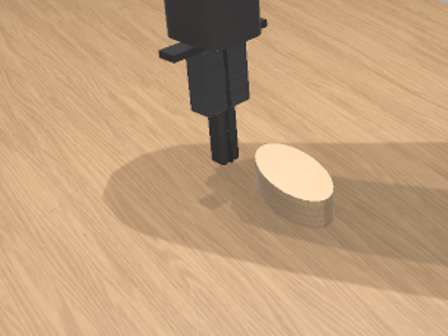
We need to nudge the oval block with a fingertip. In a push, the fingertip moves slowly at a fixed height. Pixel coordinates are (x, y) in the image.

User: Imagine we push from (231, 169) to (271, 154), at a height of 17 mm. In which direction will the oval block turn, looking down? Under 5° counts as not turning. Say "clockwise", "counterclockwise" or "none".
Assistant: clockwise
